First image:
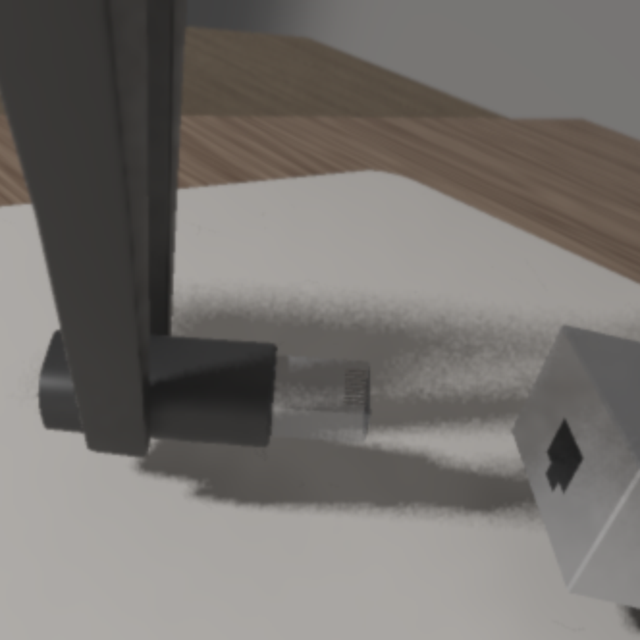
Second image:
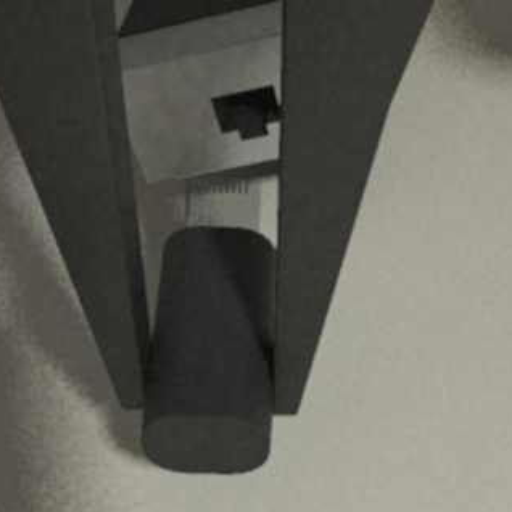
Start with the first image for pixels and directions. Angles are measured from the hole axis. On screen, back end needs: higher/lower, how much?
Higher, 8.5°
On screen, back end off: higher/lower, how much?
Lower, 8.5°
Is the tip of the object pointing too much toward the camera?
Yes
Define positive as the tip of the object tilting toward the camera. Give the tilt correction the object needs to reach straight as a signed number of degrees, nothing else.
-5.0
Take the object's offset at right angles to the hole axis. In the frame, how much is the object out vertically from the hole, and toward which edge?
1.4 mm, toward the top edge
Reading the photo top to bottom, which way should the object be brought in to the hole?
Toward the bottom
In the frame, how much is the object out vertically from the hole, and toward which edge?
1.4 mm, toward the top edge
